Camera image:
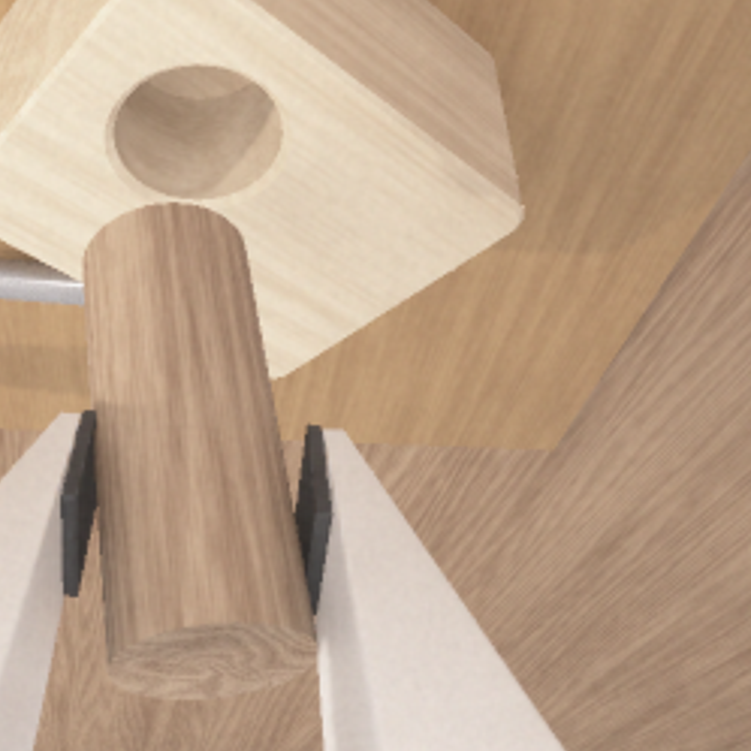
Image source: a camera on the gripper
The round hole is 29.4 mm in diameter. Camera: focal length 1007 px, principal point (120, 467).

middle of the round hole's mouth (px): (197, 143)
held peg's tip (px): (164, 264)
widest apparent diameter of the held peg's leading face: 165 px
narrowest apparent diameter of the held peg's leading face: 114 px
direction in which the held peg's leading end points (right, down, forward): [-0.07, -0.85, 0.53]
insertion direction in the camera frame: [0.06, -0.86, 0.51]
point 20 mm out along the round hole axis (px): (194, 228)
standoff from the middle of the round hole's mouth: 28 mm
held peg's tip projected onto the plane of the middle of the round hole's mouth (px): (170, 144)
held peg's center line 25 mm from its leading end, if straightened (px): (157, 393)
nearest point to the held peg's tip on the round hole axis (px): (193, 264)
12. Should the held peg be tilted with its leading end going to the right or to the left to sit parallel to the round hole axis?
right
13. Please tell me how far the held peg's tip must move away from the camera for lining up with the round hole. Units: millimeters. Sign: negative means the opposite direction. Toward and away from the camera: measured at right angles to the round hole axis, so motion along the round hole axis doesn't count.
0
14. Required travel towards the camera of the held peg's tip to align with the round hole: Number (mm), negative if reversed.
0
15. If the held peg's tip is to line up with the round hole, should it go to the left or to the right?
right
